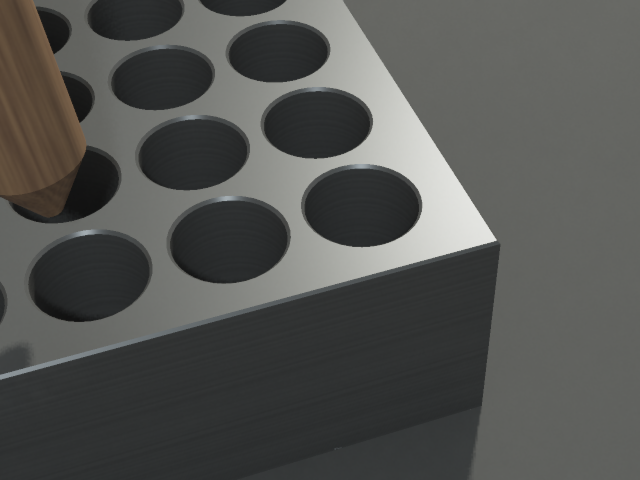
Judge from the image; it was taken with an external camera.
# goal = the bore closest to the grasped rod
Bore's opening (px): (88,274)
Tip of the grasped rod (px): (52,209)
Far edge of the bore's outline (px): (78,234)
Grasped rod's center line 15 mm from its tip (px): (23,141)
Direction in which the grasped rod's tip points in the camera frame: [0.17, 0.73, 0.66]
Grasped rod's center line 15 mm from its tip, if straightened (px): (35,143)
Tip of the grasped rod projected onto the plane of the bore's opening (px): (68,272)
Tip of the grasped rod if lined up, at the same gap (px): (73,210)
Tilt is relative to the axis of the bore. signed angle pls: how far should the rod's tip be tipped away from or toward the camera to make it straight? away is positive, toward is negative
+5°
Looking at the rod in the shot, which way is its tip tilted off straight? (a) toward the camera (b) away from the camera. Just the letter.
a
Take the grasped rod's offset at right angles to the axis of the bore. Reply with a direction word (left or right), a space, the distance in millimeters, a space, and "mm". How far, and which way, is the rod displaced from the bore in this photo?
left 3.5 mm
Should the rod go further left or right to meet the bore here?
right
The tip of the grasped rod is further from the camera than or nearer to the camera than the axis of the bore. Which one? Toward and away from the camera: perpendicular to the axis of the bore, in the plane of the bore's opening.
Further
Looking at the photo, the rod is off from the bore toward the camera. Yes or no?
No
